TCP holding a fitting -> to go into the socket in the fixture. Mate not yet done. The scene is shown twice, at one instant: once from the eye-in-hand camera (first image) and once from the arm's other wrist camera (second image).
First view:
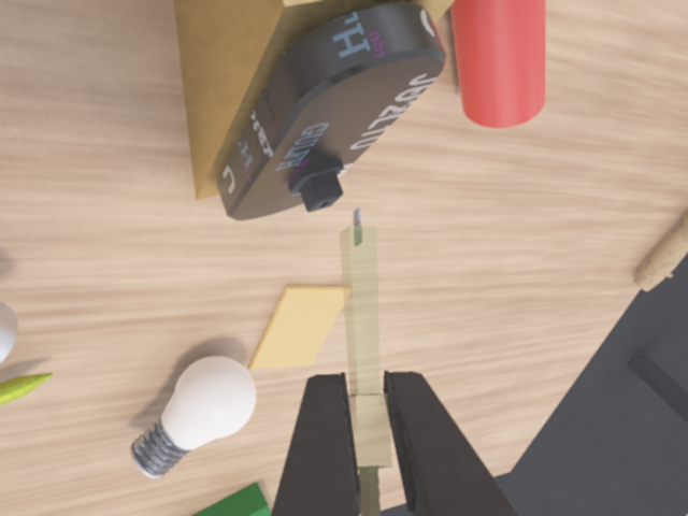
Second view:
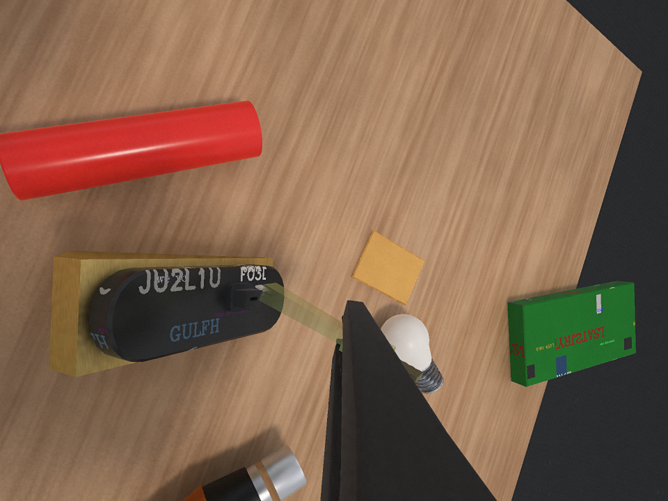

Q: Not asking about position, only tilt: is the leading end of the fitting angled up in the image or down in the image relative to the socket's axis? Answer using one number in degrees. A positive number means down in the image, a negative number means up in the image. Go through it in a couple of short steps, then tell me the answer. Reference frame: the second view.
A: Leading end at (258, 286)
50 mm back along its center line: (380, 356)
If it were straight, that would be at (393, 301)
The difference has a component of 56.3 px down in the image
At about 3.4 px/mm, that's 56.3 / 3.4 = 16.6 mm
Its rear end leans asin(16.6 / 50) = 19° that way, so its leading end points up in the image
Final answer: -19
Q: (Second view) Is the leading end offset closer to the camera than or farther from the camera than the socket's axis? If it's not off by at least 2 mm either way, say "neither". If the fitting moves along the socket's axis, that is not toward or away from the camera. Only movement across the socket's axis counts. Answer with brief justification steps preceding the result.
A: The second view: leading end at (258, 286), socket at (254, 298)
The first view: leading end at (356, 209), socket at (325, 204)
Let g be the gap along the axis, d the offset away from the second view's camera, and s the offset downward in the second view
s ≈ -4.7 mm
In the second view it looks 0.7 mm out along the axis: 0.79 g + 0.61 d + 0.01 s = 0.7
In the first view it looks 3.4 mm out along the axis: 0.98 g + 0.15 d - 0.09 s = 3.4
Solving: g = 3.6 mm, d = -3.4 mm
Final answer: Closer
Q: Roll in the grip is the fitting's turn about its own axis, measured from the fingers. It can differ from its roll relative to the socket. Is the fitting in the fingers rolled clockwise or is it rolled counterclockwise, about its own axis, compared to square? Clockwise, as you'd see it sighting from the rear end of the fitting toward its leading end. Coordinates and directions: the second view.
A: Clockwise
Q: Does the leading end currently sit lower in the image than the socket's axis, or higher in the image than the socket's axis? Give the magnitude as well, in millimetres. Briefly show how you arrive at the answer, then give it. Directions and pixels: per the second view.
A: Leading end at (258, 286), socket at (254, 298)
Gap along the axis ≈ 3.6 mm
Pushed straight in, it lands at (250, 285)
Its miss has a component of 13.2 px up in the image
Scale that way ≈ 2.83 px/mm
Offset = 13.2 / 2.83 = 4.7 mm
Final answer: 4.7 mm higher
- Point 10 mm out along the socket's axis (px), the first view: (342, 248)
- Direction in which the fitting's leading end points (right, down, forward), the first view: [-0.04, -0.97, 0.23]
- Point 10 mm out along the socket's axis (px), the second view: (277, 301)
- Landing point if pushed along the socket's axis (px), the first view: (350, 194)
